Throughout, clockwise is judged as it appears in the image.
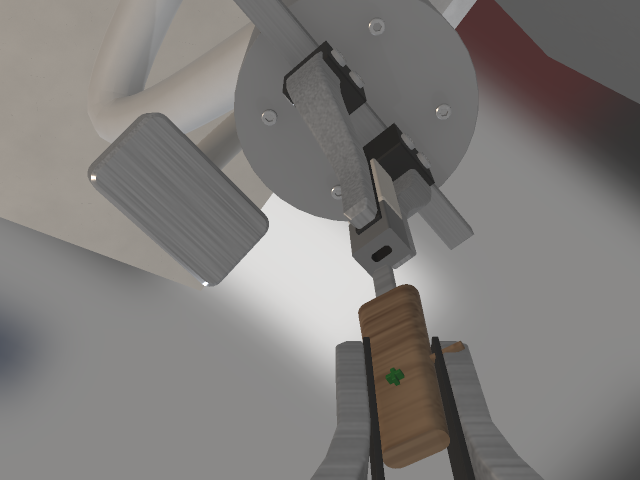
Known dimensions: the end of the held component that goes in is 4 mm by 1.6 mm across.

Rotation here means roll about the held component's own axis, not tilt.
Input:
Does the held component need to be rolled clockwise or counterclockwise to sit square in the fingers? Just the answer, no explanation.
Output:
clockwise
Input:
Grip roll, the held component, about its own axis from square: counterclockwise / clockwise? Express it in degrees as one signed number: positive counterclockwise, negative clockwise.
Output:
+32
